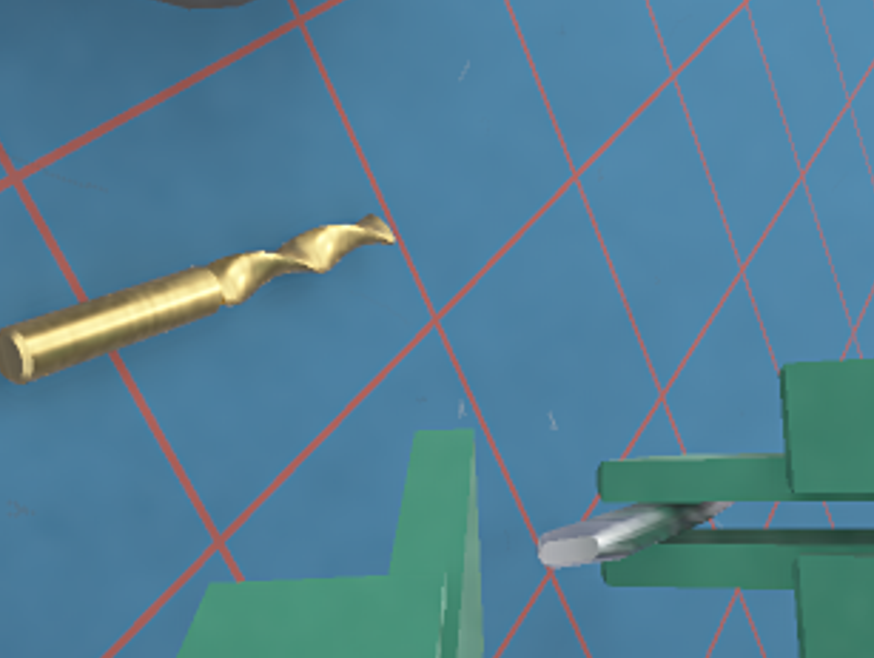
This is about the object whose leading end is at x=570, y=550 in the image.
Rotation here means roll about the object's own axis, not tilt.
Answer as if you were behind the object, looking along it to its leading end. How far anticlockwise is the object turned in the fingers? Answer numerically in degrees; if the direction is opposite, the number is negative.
-7
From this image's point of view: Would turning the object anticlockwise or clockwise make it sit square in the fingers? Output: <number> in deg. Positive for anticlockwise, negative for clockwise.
-7
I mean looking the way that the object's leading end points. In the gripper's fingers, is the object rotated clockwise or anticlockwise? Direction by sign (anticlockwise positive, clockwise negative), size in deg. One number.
-7
